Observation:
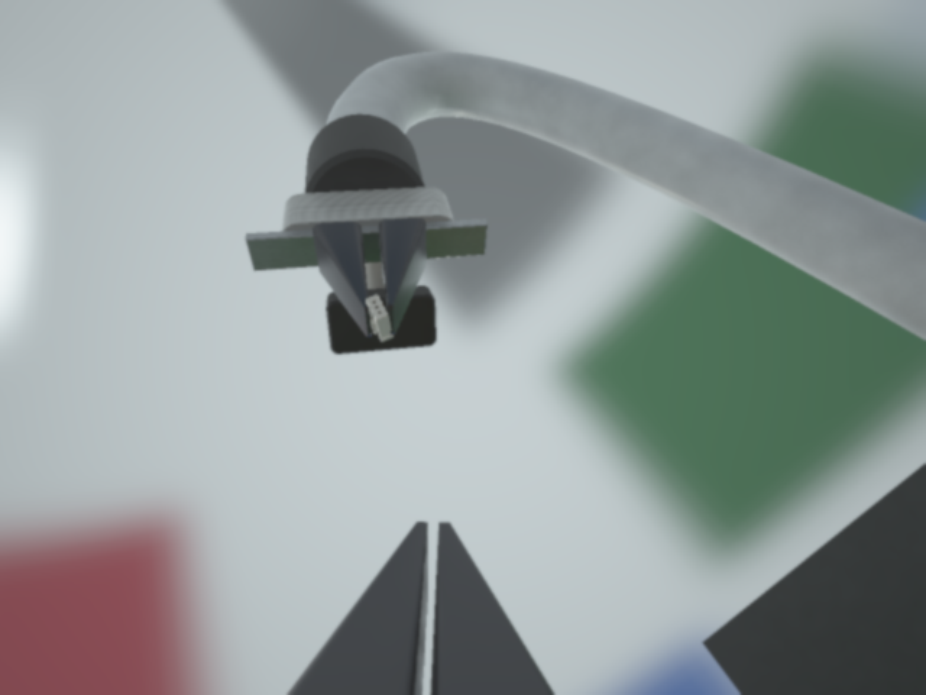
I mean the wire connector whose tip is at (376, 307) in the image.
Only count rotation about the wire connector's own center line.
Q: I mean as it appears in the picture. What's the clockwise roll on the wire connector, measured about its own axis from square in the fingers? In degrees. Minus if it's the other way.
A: -19.4
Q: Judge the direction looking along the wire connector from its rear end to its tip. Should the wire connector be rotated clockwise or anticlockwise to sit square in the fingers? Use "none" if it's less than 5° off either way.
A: Anticlockwise
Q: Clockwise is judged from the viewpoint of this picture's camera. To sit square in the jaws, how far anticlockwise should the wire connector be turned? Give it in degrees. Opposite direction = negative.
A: -19.4
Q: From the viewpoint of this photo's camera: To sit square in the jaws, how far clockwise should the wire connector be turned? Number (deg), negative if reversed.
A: 19.4
